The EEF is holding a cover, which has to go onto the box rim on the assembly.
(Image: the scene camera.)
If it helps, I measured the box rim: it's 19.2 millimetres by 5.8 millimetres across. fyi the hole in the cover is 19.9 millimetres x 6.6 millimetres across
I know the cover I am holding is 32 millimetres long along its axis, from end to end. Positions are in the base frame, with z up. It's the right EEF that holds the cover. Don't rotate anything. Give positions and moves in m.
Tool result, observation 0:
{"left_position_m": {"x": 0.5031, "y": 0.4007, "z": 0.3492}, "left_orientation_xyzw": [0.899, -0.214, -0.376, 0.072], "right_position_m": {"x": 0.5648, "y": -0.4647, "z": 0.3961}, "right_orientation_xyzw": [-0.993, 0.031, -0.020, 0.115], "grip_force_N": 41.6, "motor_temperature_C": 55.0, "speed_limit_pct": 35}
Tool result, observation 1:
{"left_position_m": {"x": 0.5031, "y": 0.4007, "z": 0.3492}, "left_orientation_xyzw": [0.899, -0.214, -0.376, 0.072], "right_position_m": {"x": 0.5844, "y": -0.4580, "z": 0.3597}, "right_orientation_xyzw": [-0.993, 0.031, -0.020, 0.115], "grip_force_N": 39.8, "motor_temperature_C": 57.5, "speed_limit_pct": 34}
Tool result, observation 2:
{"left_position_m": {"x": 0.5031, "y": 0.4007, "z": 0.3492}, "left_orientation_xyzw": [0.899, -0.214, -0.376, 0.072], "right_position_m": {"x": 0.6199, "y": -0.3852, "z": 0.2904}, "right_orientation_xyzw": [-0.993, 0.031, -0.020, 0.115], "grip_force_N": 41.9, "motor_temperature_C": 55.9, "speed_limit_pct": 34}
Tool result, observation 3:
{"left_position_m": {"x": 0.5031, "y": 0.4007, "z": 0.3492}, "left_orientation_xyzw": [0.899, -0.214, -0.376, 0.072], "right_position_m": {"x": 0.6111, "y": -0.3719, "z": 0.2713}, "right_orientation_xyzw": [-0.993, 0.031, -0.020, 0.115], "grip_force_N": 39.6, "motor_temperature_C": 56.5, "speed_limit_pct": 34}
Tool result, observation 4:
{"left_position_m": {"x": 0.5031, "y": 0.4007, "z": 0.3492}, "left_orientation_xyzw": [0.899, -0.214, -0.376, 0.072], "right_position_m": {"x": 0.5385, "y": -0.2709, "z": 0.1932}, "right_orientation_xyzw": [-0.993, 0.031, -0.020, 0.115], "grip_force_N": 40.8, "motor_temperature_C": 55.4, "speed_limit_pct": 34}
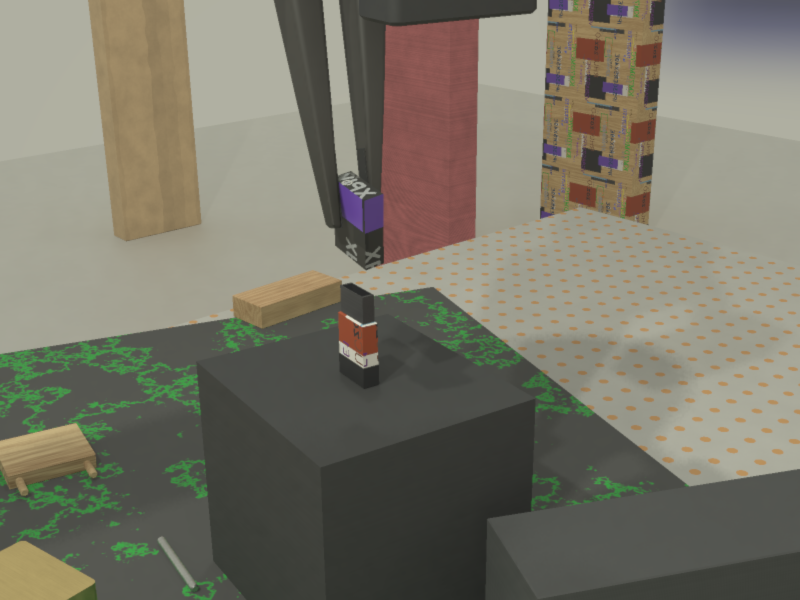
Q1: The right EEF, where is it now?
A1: {"x": 0.5385, "y": -0.2709, "z": 0.1932}
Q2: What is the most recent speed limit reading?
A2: 34%
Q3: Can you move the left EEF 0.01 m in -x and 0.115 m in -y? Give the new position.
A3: {"x": 0.4931, "y": 0.2857, "z": 0.3492}
